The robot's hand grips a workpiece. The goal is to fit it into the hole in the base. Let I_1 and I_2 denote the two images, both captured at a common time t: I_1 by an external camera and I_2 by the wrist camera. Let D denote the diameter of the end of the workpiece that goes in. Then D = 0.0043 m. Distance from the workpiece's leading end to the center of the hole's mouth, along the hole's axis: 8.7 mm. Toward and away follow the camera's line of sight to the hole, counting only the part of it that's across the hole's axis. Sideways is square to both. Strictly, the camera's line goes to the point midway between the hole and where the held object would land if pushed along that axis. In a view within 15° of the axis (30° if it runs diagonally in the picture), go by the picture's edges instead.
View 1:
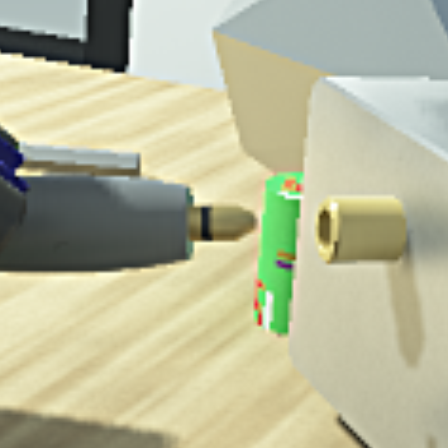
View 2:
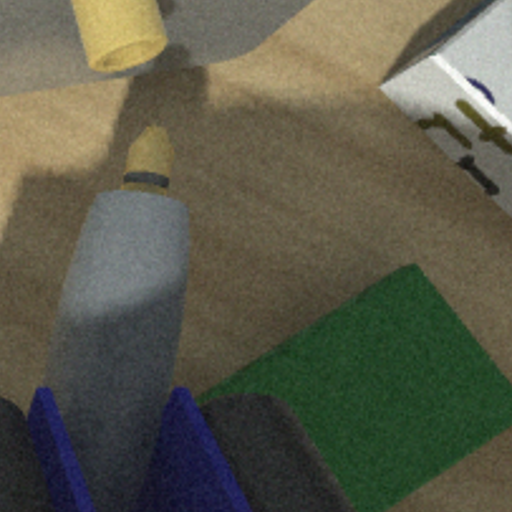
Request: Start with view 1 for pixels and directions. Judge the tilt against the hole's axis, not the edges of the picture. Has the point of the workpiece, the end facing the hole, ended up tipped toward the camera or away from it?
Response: Toward the camera
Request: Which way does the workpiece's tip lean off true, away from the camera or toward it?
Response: Toward
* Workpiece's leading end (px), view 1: (256, 222)
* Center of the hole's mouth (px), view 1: (325, 230)
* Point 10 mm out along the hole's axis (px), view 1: (245, 231)
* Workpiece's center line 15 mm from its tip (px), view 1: (128, 223)
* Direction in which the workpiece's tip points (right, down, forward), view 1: [1.00, -0.01, -0.01]
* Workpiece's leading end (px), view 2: (156, 129)
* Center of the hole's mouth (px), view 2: (128, 56)
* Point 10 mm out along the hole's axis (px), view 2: (154, 145)
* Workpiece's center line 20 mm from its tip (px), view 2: (117, 321)
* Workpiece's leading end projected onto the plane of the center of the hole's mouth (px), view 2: (133, 51)
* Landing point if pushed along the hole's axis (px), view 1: (326, 221)
